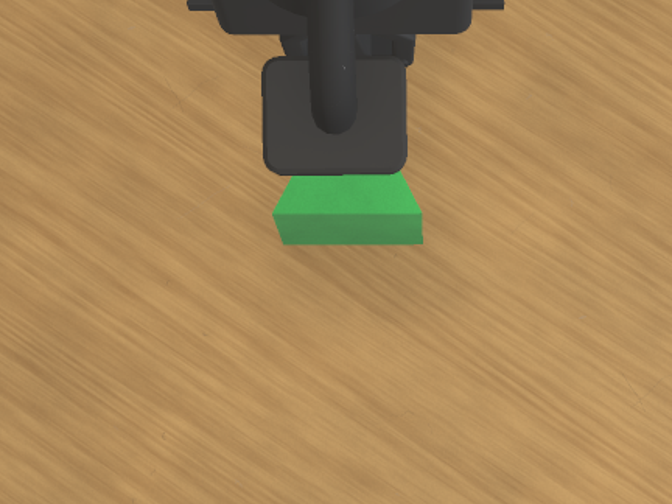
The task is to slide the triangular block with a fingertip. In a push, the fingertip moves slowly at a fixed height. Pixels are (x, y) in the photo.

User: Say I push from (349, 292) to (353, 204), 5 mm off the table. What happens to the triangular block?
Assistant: It slides along with almost no turn.
